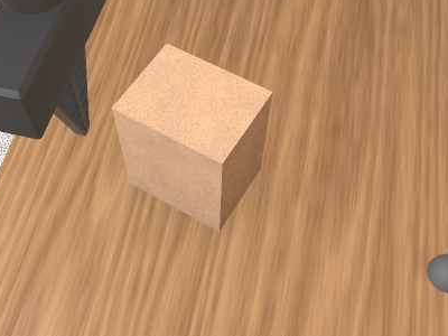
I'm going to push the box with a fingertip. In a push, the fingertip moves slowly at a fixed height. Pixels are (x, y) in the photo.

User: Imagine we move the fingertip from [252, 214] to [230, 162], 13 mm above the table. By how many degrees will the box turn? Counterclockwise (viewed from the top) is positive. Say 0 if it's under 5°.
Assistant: 17
